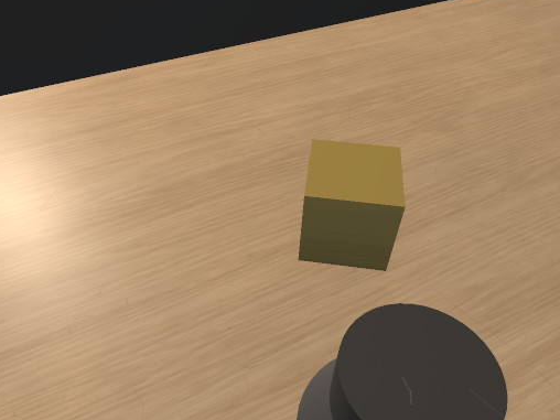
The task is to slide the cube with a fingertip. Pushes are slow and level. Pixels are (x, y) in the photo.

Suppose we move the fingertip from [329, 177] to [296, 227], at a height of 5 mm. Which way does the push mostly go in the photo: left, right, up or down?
down

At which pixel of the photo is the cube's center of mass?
[348, 204]

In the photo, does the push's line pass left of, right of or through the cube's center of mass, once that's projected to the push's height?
Left of it

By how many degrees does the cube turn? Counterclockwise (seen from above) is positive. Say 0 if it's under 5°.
53
